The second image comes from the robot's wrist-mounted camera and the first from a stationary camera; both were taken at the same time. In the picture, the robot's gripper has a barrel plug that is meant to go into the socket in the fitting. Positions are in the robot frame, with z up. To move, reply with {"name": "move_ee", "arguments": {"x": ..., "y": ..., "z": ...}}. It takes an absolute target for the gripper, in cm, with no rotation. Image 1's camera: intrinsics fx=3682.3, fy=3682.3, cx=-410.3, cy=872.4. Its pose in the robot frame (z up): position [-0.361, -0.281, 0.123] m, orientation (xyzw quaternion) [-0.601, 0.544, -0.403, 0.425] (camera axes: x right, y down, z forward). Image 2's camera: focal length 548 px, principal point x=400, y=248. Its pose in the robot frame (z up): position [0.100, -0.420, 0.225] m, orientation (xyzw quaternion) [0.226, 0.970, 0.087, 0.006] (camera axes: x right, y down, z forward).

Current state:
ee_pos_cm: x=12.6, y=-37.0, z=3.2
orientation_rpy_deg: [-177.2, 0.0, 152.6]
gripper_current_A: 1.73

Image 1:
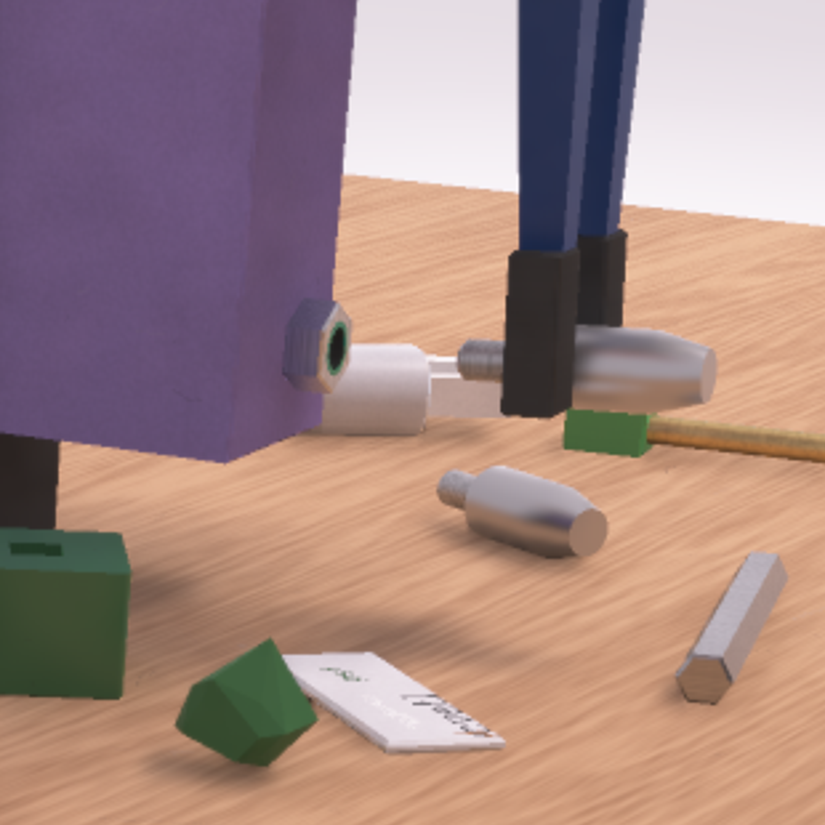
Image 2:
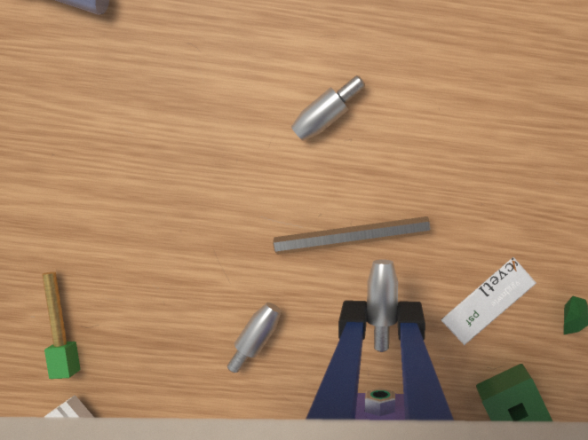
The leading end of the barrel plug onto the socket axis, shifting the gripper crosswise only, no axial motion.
{"name": "move_ee", "arguments": {"x": 12.6, "y": -37.0, "z": 3.1}}
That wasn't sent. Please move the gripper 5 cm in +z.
{"name": "move_ee", "arguments": {"x": 12.6, "y": -37.0, "z": 8.2}}
